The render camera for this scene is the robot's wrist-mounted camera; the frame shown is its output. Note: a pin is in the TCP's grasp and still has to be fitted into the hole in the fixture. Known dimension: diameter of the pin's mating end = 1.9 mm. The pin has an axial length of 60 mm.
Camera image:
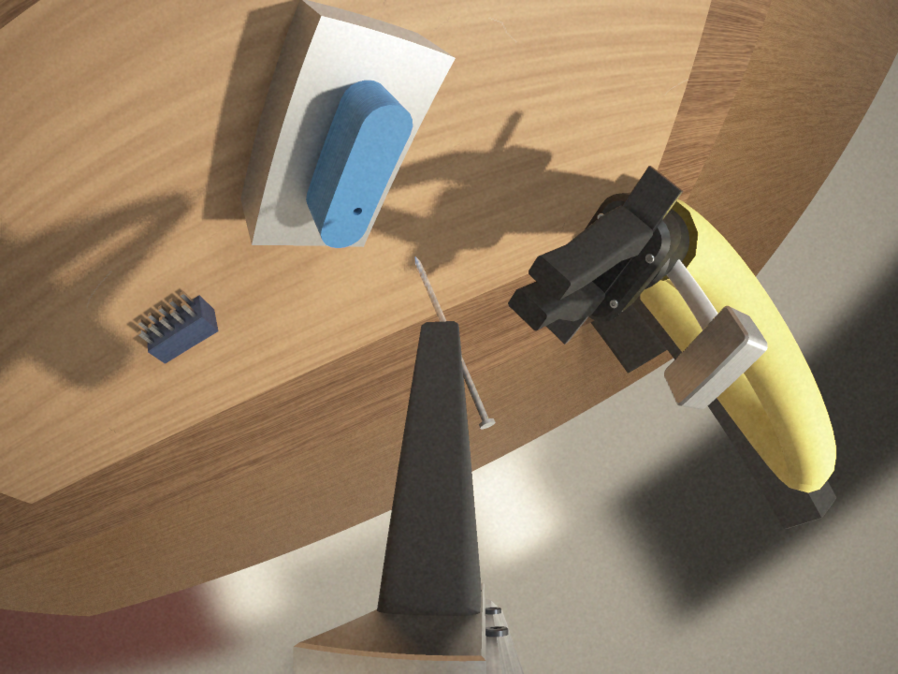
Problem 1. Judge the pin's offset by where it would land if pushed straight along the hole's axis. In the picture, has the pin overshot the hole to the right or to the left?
It has overshot to the right.
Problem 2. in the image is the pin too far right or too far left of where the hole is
too far right
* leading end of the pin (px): (415, 256)
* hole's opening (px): (357, 211)
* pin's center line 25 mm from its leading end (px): (441, 317)
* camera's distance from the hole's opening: 16.2 cm
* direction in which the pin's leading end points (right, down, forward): [-0.34, -0.81, 0.47]
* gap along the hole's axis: 31 mm
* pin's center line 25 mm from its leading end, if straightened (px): (450, 313)
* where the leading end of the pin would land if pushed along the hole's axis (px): (380, 201)
